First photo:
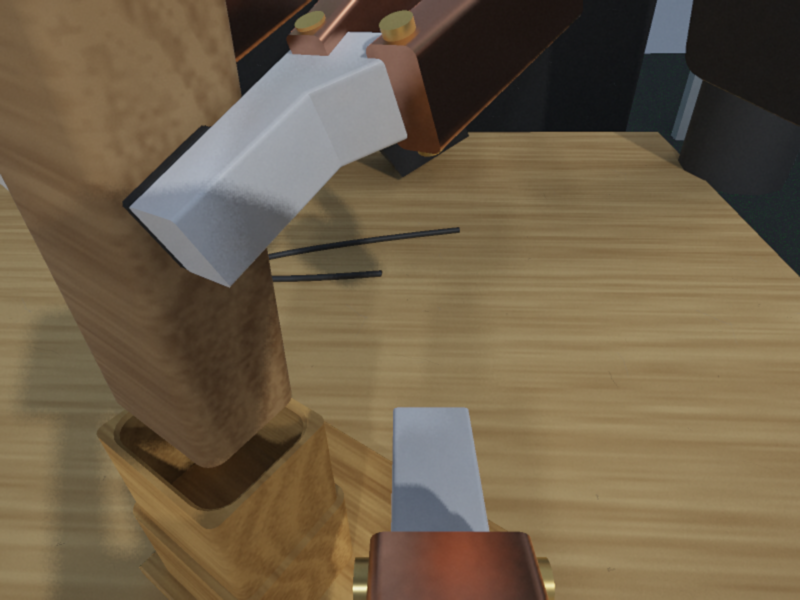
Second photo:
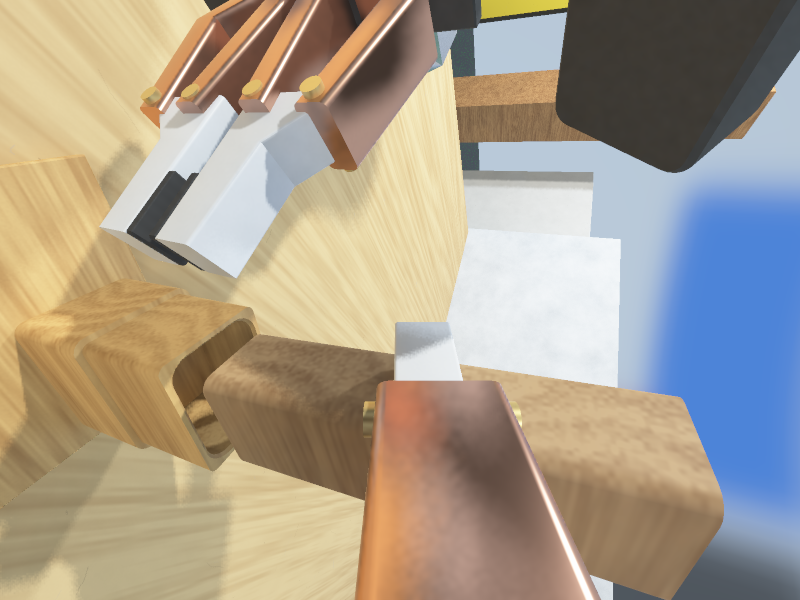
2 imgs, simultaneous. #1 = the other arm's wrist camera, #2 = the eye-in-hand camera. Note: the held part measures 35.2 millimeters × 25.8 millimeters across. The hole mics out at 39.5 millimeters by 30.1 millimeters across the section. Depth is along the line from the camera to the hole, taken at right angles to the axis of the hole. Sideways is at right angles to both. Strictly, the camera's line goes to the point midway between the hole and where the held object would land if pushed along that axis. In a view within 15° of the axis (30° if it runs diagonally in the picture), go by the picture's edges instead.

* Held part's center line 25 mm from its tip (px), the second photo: [319, 412]
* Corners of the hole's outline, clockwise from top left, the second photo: [167, 372], [247, 314], [275, 397], [216, 463]
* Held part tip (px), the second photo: [253, 396]
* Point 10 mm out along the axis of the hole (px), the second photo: [255, 394]
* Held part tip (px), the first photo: [204, 394]
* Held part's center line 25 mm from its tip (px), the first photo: [176, 313]
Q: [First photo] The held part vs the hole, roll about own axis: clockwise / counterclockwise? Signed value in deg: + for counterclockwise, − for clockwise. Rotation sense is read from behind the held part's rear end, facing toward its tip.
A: 1
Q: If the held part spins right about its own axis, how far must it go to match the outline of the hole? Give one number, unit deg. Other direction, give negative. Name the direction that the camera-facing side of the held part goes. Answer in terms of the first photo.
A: -1
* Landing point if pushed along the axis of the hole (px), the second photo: [229, 389]
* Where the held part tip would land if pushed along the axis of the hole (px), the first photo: [214, 423]
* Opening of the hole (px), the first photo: [210, 425]
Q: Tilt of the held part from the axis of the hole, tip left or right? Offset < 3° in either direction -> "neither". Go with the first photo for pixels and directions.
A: neither
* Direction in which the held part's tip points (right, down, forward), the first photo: [-0.02, 0.77, 0.64]
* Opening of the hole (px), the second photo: [232, 387]
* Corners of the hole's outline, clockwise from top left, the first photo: [107, 430], [209, 358], [313, 421], [212, 518]
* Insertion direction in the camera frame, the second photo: [-0.93, -0.14, 0.33]
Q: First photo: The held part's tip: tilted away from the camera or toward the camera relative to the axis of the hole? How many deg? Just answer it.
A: 4° away
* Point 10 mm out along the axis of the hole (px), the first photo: [200, 397]
